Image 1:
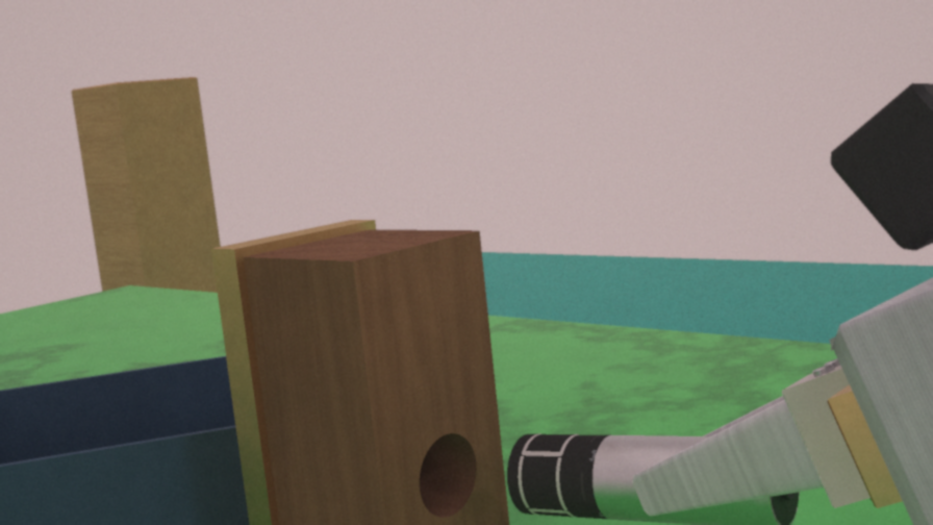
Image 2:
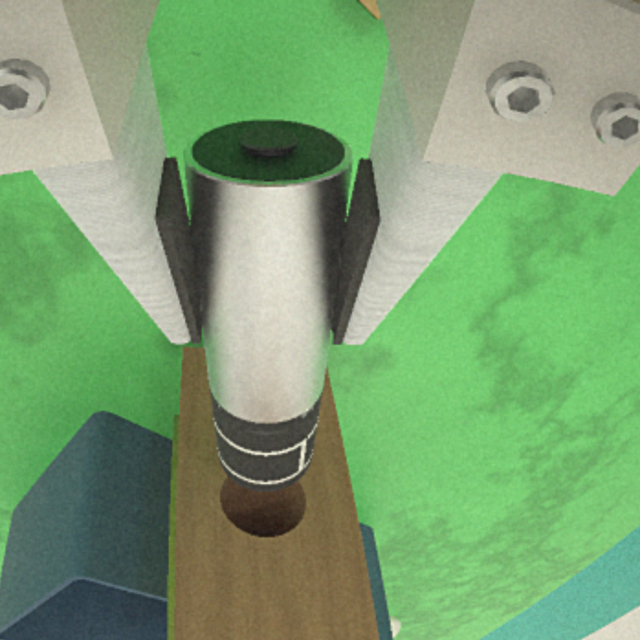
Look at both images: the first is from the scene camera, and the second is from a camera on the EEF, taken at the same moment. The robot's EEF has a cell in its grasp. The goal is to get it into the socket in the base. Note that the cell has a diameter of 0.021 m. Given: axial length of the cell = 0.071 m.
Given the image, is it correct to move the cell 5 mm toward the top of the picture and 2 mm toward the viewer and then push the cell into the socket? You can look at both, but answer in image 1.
Not yet. That move goes the wrong way. Tilt the cell's tail end 8° toward the bottom of the picture and 6° toward the viewer, pivoting on its tip. Move the cell 5 mm toward the bottom of the picture and 2 mm toward the viewer. Then push it straight in.
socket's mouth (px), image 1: [448, 475]
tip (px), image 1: [527, 473]
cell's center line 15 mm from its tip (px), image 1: [576, 475]
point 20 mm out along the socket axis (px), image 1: [503, 486]
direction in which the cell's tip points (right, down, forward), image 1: [-0.82, 0.07, 0.57]
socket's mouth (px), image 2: [263, 498]
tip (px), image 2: [265, 450]
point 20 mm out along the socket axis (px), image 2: [275, 454]
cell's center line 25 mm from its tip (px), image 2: [266, 377]
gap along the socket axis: 26 mm
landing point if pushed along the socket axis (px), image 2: [250, 509]
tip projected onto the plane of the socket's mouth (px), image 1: [456, 459]
